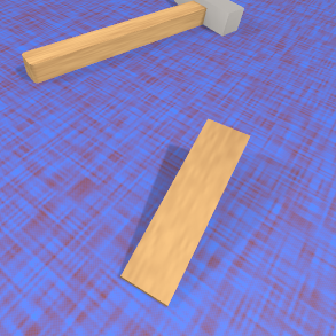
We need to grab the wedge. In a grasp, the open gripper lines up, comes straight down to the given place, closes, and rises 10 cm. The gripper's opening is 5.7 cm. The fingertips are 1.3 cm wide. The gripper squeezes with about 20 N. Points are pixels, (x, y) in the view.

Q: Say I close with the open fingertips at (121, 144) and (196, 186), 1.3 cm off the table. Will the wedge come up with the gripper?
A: No
